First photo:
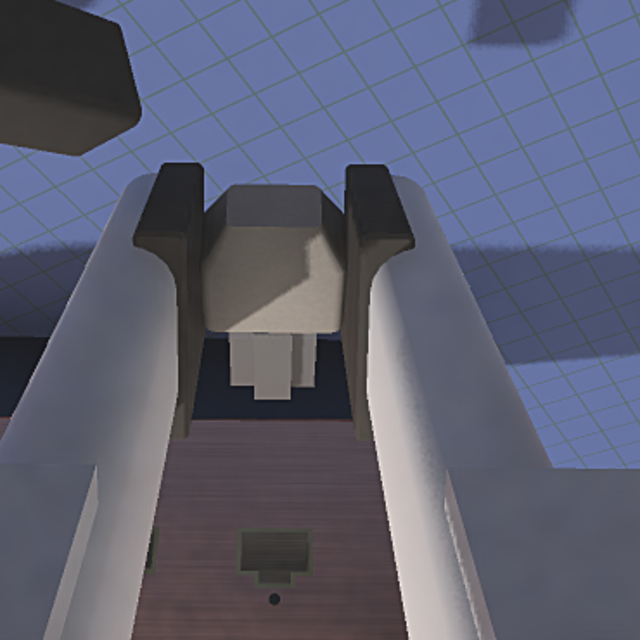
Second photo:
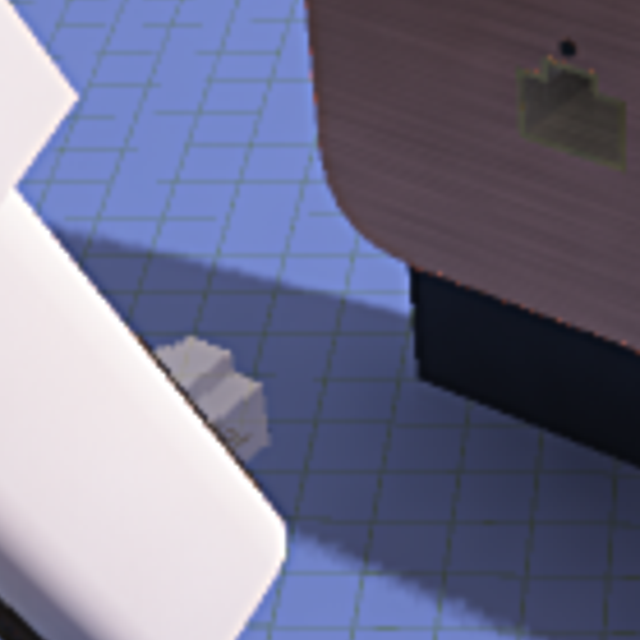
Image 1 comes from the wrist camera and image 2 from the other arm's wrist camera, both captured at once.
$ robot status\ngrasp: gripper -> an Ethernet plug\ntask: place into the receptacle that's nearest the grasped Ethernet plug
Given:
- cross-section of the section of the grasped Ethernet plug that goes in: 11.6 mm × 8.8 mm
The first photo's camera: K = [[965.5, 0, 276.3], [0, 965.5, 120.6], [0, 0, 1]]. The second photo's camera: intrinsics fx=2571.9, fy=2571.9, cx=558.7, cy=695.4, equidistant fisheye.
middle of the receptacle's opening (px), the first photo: x=274, y=551
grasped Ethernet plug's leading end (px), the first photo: x=272, y=367
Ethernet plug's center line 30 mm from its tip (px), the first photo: x=274, y=221
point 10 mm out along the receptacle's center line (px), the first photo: x=275, y=524
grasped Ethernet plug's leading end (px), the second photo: x=218, y=391
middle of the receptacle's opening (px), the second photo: x=571, y=119
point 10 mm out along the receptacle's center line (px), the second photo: x=515, y=161
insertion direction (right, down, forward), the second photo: [0.57, -0.58, 0.58]
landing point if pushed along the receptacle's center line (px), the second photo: x=576, y=114
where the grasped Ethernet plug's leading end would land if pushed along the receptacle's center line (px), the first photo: x=270, y=555
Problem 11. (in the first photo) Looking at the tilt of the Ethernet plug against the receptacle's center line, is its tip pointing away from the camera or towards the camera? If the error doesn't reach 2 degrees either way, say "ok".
ok
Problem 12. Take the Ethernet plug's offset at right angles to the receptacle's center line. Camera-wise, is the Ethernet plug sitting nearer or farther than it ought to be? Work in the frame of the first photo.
nearer
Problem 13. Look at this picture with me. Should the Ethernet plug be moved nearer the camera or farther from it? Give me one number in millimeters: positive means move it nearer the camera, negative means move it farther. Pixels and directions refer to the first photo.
-0.8 mm
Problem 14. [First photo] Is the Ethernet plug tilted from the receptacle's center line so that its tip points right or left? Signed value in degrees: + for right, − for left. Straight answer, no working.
0
